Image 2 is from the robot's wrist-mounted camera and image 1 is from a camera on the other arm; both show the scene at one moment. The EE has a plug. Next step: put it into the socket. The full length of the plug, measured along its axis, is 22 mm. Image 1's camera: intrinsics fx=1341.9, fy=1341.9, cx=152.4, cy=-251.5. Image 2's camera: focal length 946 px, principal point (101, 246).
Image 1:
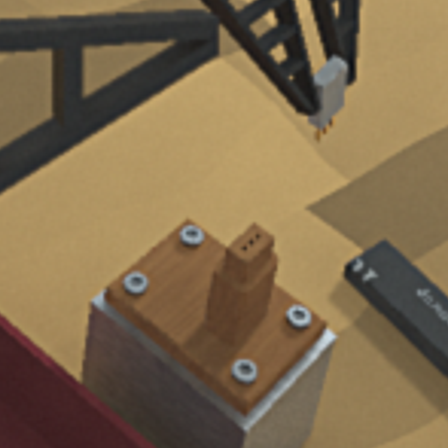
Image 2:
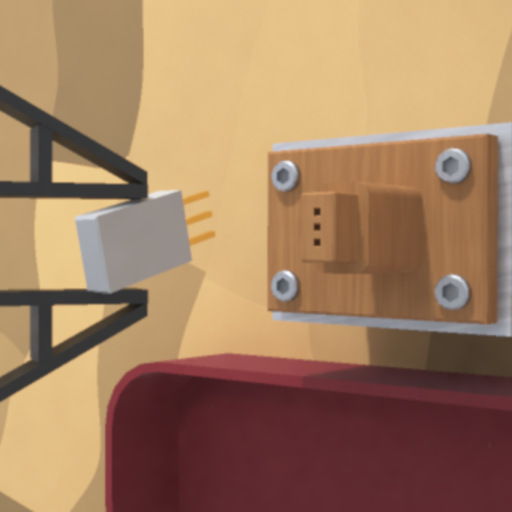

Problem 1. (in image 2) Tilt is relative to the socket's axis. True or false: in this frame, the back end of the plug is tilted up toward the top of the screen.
False

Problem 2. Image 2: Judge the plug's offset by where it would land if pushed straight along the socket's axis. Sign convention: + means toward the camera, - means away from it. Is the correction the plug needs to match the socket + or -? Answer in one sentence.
The correction is -.

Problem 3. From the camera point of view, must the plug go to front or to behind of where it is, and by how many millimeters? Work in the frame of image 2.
To behind, 12.0 mm

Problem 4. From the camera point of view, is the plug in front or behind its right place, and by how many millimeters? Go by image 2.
In front, 12.0 mm

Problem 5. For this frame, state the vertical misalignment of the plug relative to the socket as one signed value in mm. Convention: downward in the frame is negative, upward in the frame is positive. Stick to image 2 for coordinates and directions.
+1.4 mm

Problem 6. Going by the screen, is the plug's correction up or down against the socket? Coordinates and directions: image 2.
The correction is down on the screen.

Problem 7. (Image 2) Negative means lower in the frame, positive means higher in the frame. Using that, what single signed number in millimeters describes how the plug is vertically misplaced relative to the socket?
+1.4 mm
